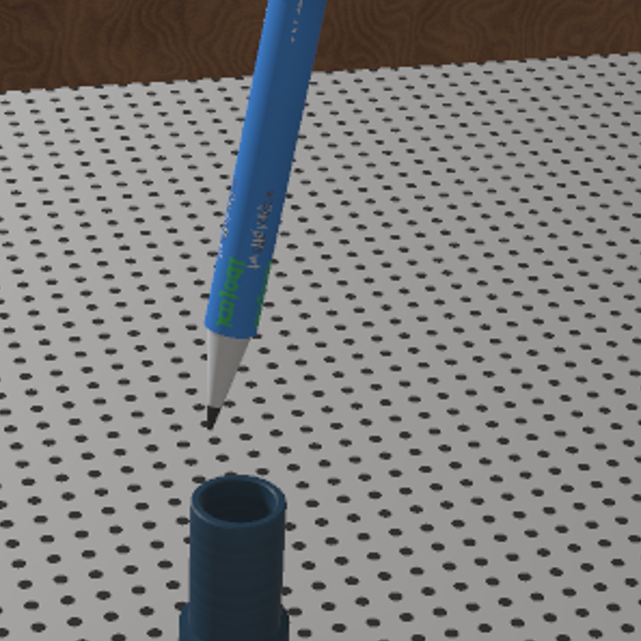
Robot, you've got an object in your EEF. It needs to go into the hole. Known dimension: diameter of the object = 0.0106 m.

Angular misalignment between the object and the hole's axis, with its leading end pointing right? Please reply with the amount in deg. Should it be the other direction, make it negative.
-9.1

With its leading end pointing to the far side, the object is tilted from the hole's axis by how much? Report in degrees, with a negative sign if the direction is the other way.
-9.4

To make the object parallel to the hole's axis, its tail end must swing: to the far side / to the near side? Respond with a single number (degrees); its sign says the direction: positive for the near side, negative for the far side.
9.4

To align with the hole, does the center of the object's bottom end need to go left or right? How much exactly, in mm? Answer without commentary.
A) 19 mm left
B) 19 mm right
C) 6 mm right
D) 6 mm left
C

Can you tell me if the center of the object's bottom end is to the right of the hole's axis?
No

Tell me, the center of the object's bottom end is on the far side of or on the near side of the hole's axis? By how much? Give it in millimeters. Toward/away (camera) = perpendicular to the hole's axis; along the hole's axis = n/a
Near side, 11 mm

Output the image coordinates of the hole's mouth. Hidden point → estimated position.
(238, 500)

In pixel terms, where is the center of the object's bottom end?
(209, 429)

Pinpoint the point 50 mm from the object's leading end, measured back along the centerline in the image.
(257, 196)

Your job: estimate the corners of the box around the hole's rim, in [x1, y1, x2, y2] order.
[201, 479, 276, 521]

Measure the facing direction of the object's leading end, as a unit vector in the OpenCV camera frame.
[-0.23, 0.90, 0.37]

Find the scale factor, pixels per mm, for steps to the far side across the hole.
2.7

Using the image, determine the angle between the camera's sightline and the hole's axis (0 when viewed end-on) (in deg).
55.2°

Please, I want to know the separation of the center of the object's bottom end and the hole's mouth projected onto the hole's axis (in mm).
25 mm

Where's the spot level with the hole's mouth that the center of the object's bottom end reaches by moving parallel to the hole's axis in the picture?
(207, 529)

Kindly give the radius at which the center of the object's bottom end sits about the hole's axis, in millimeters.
13 mm
